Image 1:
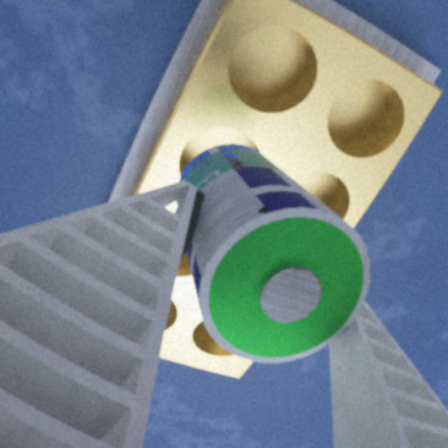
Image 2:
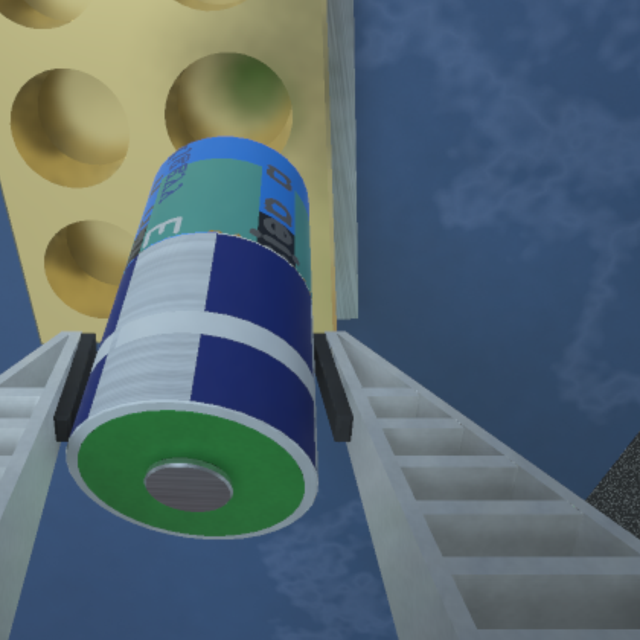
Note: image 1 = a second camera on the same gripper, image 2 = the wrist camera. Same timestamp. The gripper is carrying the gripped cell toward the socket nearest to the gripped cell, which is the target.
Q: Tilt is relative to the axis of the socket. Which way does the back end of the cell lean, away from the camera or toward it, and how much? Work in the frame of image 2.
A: Away from the camera, 13.3 degrees.
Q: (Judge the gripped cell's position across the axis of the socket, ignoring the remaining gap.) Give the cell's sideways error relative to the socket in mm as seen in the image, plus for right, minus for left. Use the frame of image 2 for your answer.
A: +6 mm
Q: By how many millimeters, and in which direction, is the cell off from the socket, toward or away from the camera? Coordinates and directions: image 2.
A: 7 mm away from the camera
